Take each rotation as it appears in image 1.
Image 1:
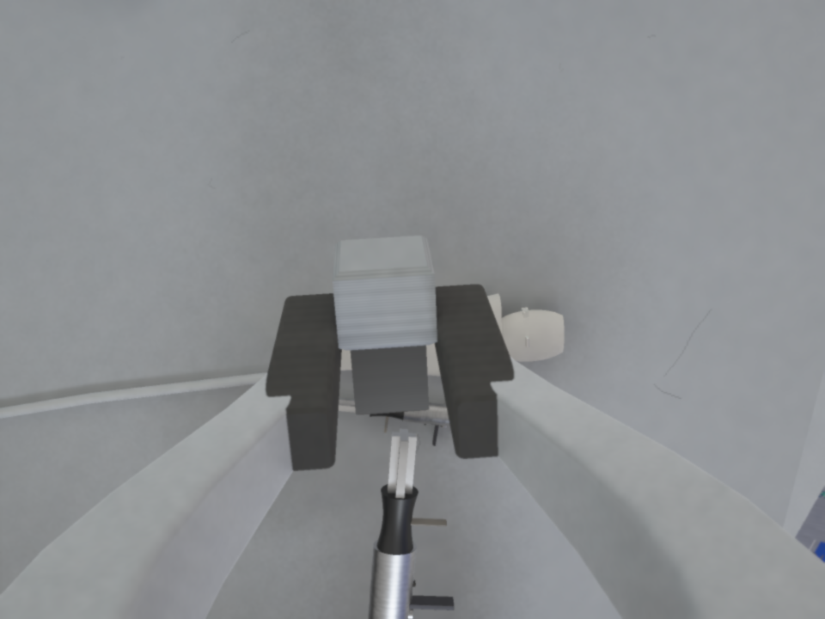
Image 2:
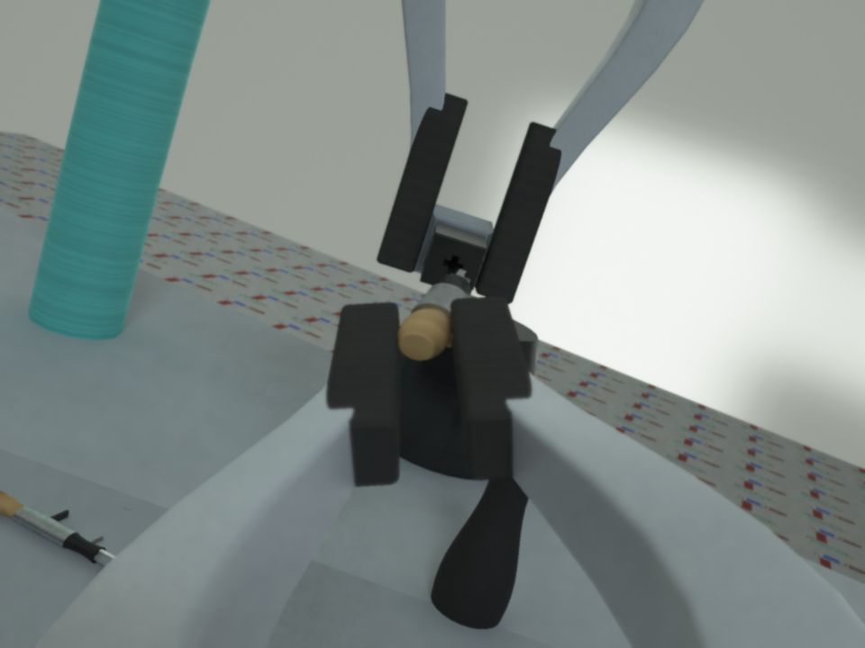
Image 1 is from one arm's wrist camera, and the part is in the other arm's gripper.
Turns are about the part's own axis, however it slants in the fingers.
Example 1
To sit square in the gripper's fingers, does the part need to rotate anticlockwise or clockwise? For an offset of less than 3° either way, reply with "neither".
Clockwise

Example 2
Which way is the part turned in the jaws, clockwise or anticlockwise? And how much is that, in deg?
Anticlockwise, 20°
